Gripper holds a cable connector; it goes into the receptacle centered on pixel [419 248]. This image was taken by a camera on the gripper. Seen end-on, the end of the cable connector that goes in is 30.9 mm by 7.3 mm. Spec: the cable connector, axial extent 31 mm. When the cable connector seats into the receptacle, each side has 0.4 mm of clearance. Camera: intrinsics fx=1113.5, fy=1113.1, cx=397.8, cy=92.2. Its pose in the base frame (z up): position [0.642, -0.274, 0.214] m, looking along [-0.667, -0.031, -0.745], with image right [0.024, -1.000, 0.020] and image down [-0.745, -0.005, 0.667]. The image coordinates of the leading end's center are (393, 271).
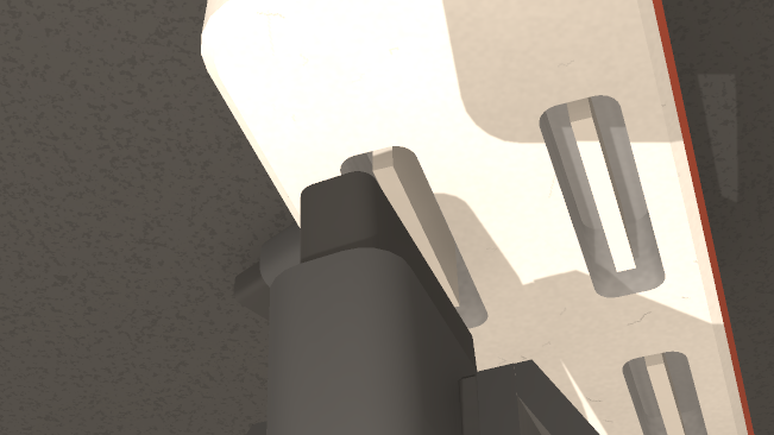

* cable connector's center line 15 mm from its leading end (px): (403, 405)
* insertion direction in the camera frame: [-0.02, -0.67, 0.74]
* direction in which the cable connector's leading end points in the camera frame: [-0.06, -0.68, 0.73]
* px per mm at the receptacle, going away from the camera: 6.0
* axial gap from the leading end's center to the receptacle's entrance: 8.6 mm
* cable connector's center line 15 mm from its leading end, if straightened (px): (395, 403)
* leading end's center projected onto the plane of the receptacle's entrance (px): (391, 207)
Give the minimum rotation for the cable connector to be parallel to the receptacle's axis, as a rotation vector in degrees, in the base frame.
[-3, 1, 0]
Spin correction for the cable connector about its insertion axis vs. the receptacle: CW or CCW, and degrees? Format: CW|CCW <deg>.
CW 3
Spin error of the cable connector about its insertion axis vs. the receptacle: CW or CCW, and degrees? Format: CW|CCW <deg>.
CCW 3
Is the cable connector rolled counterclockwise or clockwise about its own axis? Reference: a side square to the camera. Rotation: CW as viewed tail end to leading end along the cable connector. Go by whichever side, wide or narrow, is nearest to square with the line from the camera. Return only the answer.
counterclockwise
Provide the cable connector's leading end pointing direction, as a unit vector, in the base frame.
[0.02, 0.04, -1.00]
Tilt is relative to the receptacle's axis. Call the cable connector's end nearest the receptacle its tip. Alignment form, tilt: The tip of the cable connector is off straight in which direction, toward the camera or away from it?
The tip is off straight by 2° toward the camera.
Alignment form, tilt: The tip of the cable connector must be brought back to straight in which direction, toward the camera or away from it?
The tip must be brought back 2° away from the camera.
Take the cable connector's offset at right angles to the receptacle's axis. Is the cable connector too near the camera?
Yes
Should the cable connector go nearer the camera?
No
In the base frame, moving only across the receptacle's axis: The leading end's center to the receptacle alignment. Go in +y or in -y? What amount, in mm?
-y, 3.1 mm
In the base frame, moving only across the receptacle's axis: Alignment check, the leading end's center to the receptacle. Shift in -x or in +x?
-x
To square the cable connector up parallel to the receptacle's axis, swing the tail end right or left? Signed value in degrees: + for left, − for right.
+2
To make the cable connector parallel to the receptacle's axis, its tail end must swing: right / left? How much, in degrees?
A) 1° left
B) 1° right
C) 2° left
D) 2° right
C
